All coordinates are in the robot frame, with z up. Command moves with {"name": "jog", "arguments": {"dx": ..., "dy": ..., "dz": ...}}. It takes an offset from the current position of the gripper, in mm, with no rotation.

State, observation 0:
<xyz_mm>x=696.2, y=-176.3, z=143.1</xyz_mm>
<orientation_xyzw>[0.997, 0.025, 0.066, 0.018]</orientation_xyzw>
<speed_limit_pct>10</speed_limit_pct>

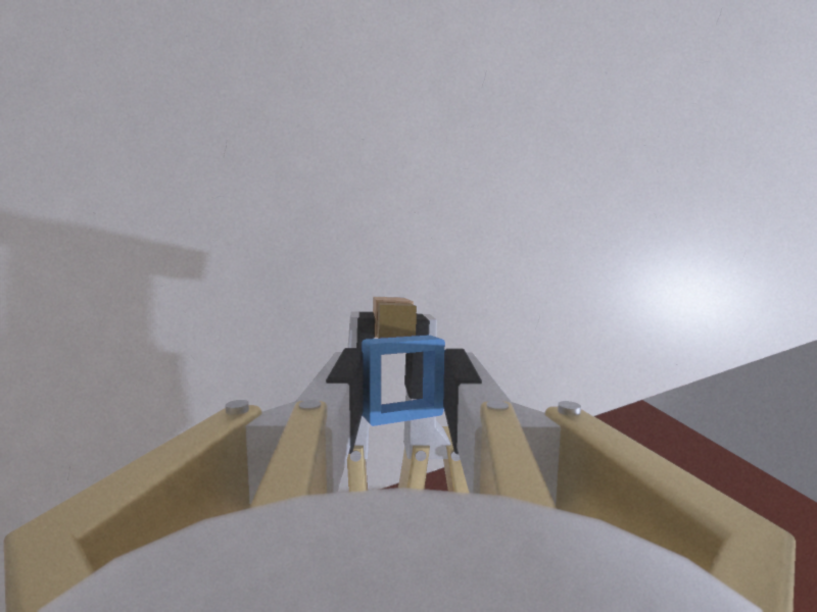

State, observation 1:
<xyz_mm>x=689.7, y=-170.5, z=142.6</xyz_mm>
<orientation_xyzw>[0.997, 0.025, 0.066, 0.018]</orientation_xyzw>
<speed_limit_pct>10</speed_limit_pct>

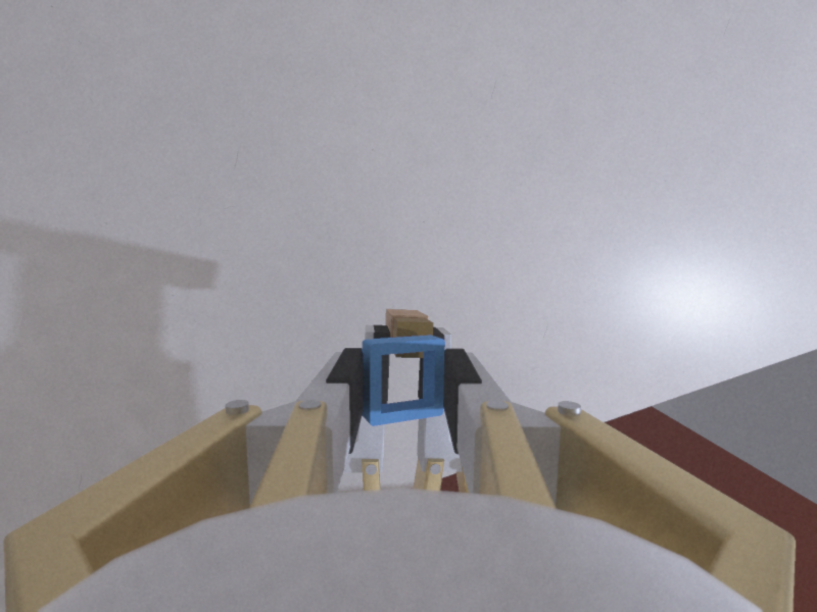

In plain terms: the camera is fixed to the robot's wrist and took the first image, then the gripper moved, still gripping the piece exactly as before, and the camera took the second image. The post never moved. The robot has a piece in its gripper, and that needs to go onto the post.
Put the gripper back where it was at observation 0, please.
{"name": "jog", "arguments": {"dx": 6.5, "dy": -5.8, "dz": 0.5}}
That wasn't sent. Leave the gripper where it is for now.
{"name": "jog", "arguments": {"dx": 0.0, "dy": 0.0, "dz": 0.0}}
